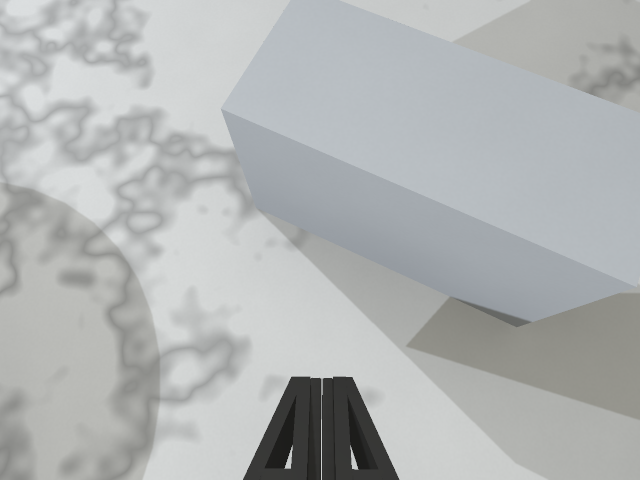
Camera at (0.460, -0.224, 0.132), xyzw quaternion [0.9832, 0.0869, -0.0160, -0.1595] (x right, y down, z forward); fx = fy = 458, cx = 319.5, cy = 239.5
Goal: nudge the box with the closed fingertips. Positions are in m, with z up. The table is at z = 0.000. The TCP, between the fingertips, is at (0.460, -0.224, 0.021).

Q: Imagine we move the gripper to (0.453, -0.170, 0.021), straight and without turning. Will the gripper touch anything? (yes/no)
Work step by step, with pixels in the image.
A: Path of the gripper's tip: (321, 392) to (330, 180)
Height above the table: 0.021 m to 0.021 m
After 0.037 m, a finger hits the box at (355, 221).
Answer: yes

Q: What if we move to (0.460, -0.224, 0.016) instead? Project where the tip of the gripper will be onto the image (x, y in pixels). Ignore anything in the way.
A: (321, 392)
